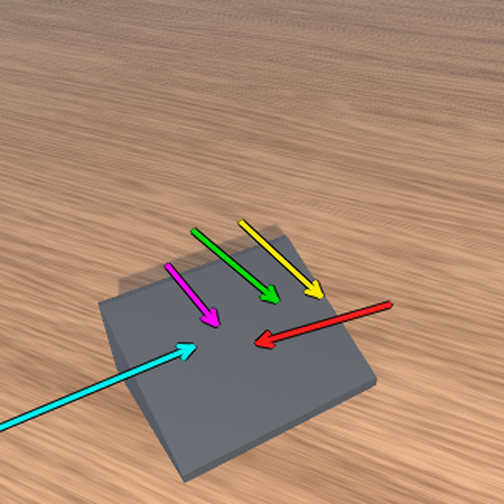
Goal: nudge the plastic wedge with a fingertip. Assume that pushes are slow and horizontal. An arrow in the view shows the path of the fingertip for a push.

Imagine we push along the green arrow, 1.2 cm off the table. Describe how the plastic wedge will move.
It slides, and turns clockwise by about 20° (seen from above).
